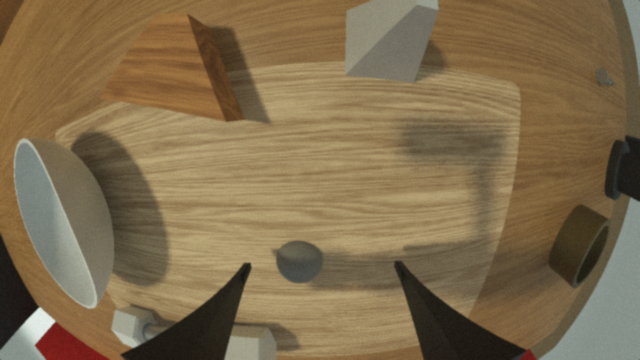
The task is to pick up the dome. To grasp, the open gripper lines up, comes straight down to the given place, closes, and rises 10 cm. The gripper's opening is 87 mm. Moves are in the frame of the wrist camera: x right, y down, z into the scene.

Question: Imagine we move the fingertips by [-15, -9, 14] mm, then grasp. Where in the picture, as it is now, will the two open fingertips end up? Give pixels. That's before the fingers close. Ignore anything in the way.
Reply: [235, 244] and [366, 244]

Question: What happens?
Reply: A finger catches its edge, and pushes it aside.
